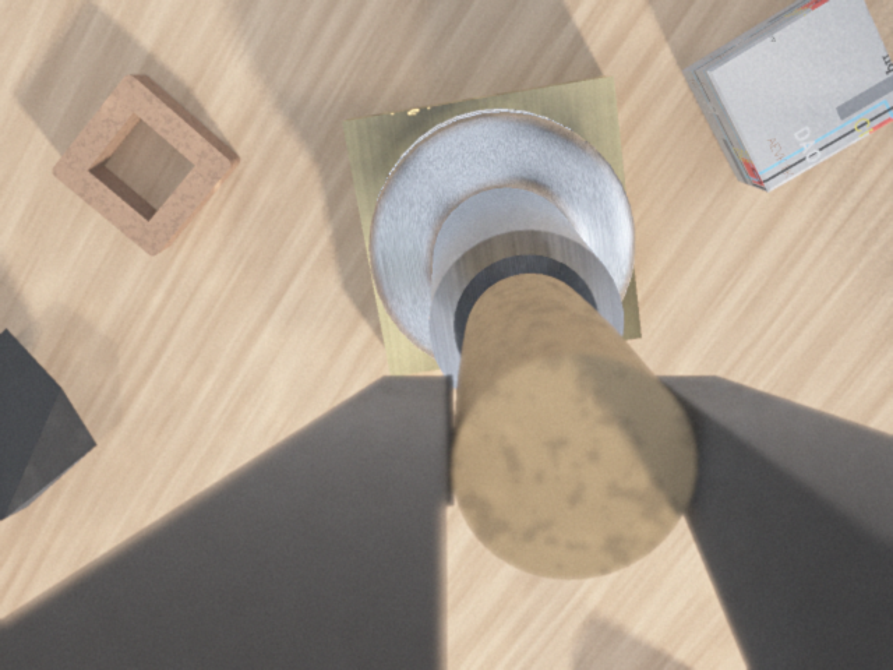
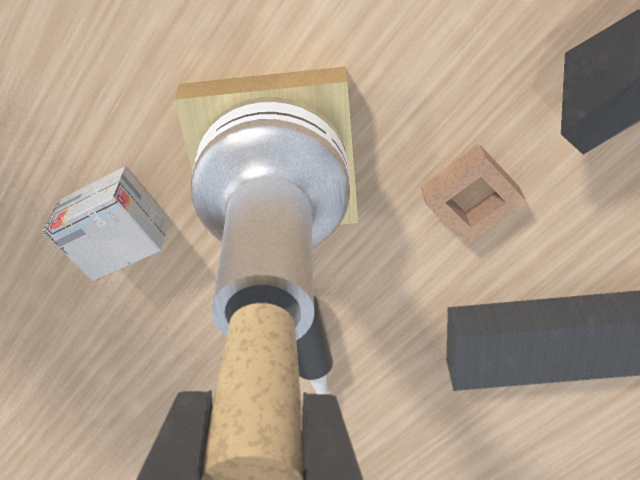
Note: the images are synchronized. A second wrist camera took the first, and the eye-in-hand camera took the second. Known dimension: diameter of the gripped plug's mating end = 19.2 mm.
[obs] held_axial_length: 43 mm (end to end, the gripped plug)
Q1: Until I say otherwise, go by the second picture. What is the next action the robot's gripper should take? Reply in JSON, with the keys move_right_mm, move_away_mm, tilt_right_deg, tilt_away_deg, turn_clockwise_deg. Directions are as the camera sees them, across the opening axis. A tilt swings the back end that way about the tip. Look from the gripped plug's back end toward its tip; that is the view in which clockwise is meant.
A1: {"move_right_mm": 0.0, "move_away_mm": 0.0, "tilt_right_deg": 0, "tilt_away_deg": -1, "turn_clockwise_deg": 0}
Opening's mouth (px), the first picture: (526,326)
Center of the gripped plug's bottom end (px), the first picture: (529,335)
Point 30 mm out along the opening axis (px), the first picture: (551,405)
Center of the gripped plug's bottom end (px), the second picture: (262,326)
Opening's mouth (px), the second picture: (263,313)
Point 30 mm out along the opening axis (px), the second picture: (256,409)
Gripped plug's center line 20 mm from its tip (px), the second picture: (258,391)
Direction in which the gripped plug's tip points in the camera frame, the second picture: [-0.02, -0.63, 0.78]
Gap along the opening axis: 4.7 mm
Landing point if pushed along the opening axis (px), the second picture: (263,313)
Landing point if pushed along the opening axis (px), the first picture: (525,326)
